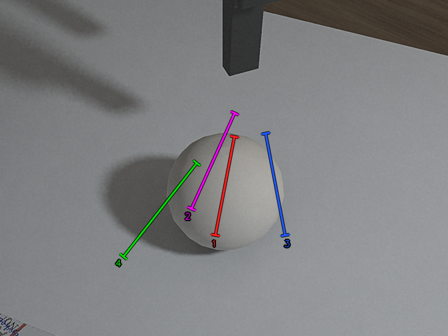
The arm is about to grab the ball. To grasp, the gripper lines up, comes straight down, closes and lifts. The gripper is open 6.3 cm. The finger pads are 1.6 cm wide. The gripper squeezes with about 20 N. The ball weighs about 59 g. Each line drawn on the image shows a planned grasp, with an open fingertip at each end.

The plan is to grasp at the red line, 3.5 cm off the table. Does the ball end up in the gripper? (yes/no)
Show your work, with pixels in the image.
Open fingertips: [215, 235] and [234, 136]
Way in: clear.
The fingers overlap it by 2.2 cm from their tips.
Width at the pads: 5.5 cm
Once gripped, the pads press on it about 10° from head-on.
Weight: about 59 g
Center of mass: [225, 191], 0.1 cm horizontally from the middle of where it's gripped
The pads can hold that.
Answer: yes
